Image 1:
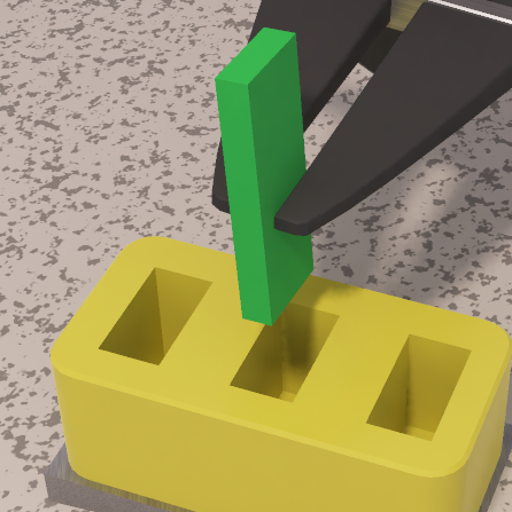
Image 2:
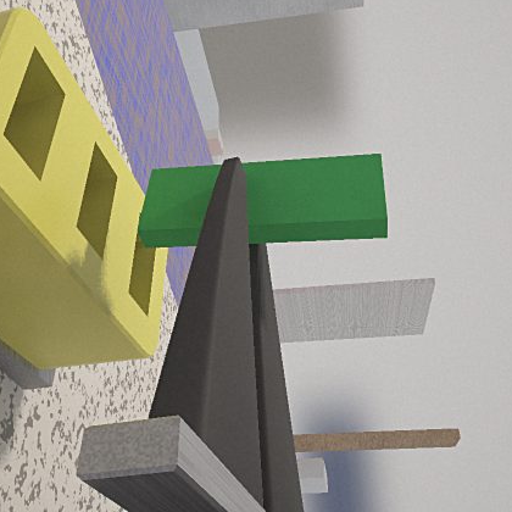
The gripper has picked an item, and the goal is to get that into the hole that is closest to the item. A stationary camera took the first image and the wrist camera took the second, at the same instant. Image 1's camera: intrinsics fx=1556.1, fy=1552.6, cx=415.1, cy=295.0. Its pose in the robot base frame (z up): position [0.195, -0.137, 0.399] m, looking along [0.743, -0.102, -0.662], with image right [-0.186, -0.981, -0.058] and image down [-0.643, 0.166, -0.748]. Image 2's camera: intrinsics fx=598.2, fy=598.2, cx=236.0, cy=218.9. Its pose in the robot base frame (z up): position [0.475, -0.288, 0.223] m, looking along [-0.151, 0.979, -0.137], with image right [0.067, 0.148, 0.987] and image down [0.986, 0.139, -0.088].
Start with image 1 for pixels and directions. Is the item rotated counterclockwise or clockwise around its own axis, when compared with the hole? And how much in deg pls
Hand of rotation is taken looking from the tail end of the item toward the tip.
clockwise, 3°
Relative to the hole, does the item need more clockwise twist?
No.
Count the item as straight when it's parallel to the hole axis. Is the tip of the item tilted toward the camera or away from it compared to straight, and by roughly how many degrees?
Toward the camera, 5°
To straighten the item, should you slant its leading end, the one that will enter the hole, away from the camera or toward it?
away
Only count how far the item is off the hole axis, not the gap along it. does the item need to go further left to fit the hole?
no
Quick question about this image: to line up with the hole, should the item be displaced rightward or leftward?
It should be displaced rightward.
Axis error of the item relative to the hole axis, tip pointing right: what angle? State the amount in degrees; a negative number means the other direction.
+3
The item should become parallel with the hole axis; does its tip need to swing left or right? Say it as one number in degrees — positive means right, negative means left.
-3
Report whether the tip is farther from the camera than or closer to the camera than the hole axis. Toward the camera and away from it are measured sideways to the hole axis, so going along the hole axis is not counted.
farther
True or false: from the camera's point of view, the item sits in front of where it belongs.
False
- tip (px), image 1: [278, 293]
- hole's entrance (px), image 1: [285, 349]
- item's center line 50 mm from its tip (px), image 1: [259, 92]
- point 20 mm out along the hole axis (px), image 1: [283, 282]
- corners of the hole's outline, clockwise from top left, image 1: [279, 299], [340, 315], [292, 402], [229, 385]
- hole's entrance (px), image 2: [98, 199]
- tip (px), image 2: [148, 207]
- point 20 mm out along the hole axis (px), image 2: [171, 187]
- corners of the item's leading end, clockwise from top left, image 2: [151, 169], [159, 187], [145, 248], [136, 230]
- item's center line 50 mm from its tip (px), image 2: [348, 196]
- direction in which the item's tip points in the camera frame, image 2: [-0.98, 0.05, 0.19]
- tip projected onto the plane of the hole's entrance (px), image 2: [101, 215]
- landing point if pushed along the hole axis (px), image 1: [280, 336]
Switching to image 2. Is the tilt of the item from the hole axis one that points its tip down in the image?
no
